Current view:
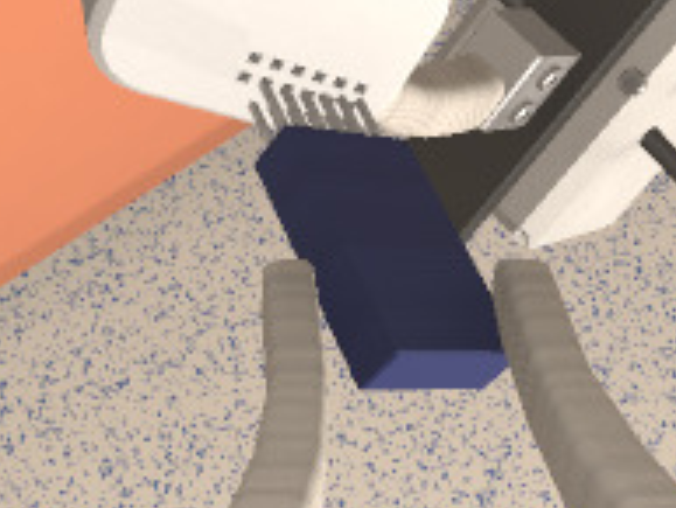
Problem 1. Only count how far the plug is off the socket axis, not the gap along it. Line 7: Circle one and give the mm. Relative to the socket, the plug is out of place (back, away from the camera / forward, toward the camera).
Back, away from the camera, 1 mm
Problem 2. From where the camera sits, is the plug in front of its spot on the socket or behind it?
behind
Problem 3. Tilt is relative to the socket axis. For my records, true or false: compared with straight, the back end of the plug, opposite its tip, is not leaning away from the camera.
False
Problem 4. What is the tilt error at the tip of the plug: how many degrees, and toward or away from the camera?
13° toward the camera
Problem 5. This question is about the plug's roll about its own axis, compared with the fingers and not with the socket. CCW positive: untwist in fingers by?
+31°
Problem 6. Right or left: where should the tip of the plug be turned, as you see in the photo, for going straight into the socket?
right
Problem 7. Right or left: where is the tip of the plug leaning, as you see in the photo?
left
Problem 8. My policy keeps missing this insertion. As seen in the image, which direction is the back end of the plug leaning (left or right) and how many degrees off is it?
Right, 7 degrees
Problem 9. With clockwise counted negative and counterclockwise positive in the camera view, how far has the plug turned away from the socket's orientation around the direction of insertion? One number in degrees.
-3°
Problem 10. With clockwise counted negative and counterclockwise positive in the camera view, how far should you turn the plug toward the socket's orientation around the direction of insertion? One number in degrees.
+3°
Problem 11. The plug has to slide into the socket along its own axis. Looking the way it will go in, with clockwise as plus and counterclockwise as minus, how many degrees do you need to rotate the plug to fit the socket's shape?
-3°
